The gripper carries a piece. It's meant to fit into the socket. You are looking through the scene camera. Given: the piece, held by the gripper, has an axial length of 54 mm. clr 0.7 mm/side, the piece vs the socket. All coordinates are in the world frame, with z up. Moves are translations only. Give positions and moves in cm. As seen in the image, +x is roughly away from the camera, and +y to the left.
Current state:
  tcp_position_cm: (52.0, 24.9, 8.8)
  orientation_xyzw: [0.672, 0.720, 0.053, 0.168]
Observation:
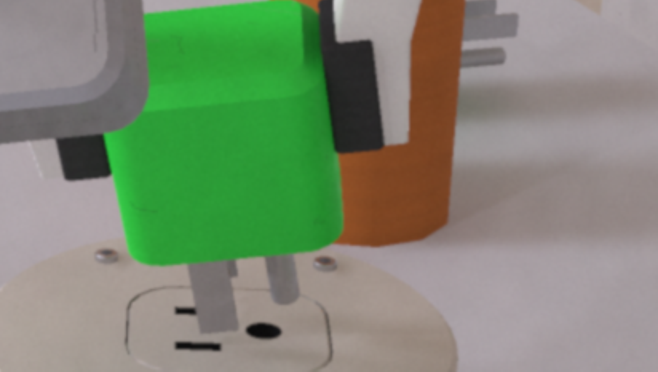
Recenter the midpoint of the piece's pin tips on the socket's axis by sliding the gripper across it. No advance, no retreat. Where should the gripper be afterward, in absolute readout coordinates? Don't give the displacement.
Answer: (52.2, 25.2, 8.8)
